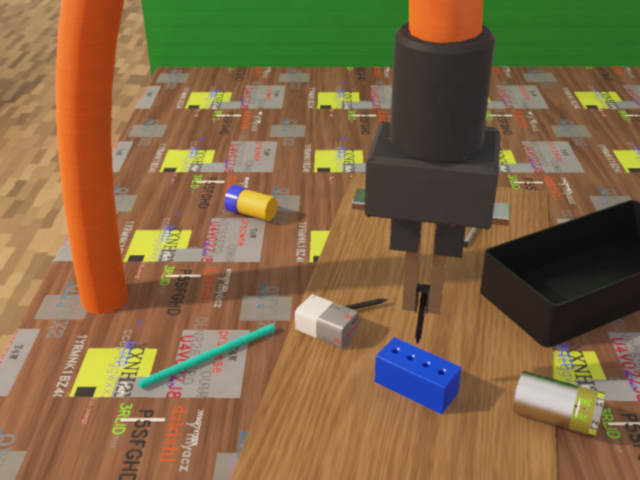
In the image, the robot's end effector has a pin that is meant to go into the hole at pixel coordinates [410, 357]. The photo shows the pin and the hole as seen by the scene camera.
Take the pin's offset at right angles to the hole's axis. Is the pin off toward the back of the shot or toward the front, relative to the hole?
Toward the front
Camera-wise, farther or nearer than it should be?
Nearer
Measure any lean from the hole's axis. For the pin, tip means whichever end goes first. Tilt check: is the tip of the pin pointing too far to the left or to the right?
left
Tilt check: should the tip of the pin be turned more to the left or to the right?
right
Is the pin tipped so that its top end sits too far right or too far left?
right
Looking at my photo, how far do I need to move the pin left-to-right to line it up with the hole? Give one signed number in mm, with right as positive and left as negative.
-4.1 mm
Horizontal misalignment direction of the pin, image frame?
right
